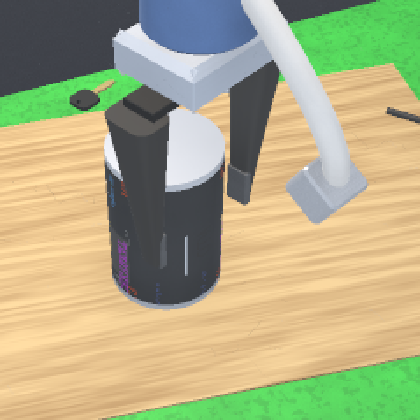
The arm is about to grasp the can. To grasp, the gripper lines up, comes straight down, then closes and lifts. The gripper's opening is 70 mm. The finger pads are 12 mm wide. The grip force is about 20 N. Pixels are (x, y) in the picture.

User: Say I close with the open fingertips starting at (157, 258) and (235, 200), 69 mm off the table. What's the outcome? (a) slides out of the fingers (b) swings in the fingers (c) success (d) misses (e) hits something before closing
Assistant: a
